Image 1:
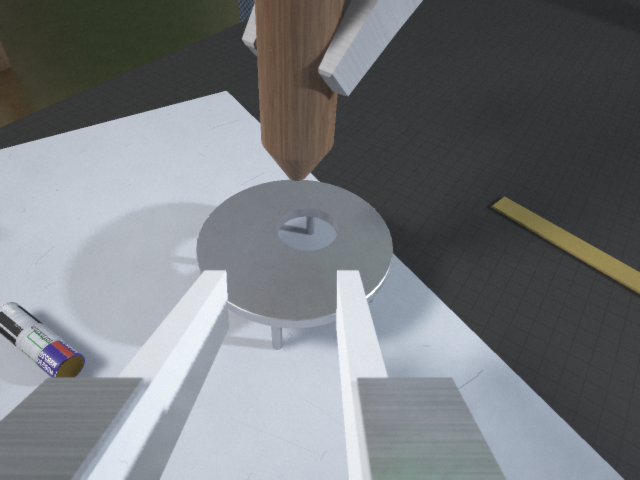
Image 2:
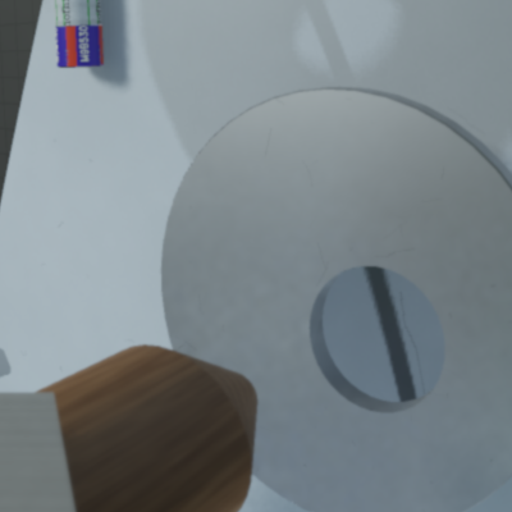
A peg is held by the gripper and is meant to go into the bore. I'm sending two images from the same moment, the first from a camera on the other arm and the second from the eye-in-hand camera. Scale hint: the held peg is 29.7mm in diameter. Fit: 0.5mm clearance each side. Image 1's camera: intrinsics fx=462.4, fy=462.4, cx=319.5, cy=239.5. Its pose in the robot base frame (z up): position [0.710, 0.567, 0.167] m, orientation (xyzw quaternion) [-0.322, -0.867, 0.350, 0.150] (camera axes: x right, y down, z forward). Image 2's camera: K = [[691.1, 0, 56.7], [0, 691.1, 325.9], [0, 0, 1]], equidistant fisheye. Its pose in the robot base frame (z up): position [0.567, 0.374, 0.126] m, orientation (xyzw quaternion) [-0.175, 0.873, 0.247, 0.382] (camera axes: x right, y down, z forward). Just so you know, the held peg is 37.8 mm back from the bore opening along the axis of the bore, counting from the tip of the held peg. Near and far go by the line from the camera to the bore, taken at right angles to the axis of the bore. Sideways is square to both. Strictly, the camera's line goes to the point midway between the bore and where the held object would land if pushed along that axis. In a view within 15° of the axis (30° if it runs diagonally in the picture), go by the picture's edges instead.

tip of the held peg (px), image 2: (236, 395)
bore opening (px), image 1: (307, 228)
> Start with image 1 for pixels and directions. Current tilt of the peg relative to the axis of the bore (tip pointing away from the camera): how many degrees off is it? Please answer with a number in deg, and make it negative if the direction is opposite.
-1
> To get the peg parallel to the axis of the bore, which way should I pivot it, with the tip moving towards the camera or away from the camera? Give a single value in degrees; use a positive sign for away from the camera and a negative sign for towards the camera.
1
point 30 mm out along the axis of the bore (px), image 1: (308, 181)
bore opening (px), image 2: (374, 341)
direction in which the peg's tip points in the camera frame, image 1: [-0.05, 0.72, 0.69]
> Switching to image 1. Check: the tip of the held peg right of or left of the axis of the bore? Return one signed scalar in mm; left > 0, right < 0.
5
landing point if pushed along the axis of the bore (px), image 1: (297, 236)
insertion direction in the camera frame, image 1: [-0.03, 0.70, 0.71]
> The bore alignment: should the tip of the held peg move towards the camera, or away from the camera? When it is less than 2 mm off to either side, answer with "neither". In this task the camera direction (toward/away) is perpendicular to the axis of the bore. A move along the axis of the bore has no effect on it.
away
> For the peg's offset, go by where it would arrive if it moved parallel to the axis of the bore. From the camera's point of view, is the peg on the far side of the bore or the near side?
The near side
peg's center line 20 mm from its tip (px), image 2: (158, 446)
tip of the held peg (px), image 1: (297, 175)
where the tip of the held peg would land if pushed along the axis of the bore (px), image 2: (342, 326)
